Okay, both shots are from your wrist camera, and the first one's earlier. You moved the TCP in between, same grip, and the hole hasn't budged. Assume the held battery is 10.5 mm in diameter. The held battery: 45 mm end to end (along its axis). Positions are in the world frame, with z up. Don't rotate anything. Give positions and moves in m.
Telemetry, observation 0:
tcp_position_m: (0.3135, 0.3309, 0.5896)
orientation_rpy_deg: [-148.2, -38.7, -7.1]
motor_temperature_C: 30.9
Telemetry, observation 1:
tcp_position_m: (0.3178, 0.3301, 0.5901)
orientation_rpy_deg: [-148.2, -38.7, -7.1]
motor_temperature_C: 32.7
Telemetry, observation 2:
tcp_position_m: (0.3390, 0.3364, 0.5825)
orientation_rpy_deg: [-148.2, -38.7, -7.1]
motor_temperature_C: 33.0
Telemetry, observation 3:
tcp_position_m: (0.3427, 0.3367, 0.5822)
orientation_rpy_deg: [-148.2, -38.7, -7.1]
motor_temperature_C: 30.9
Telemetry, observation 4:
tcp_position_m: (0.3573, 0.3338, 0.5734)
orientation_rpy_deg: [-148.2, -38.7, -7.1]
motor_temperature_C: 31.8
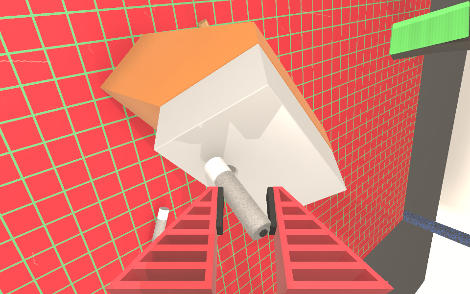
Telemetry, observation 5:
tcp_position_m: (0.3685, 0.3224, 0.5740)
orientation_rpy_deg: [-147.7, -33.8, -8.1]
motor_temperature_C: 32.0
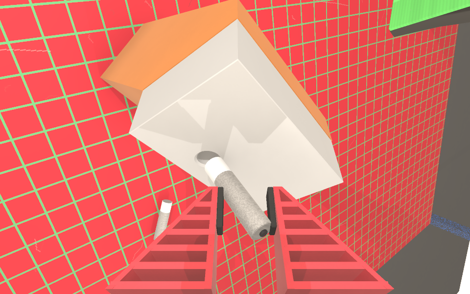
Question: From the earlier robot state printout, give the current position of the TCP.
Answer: (0.3685, 0.3224, 0.5740)
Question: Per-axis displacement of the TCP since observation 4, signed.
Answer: (0.0112, -0.0114, 0.0006)
